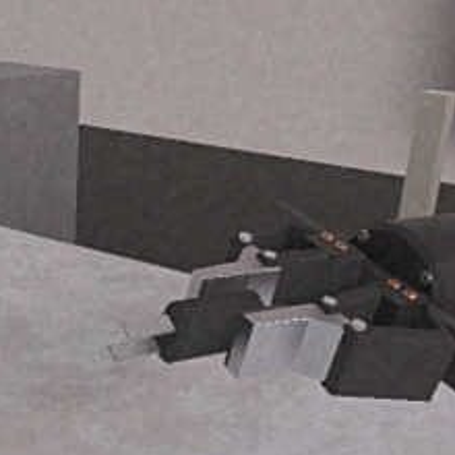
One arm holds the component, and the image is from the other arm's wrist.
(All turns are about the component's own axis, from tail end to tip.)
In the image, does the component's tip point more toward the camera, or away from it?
Toward
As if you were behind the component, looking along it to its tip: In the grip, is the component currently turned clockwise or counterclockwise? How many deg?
20° counterclockwise
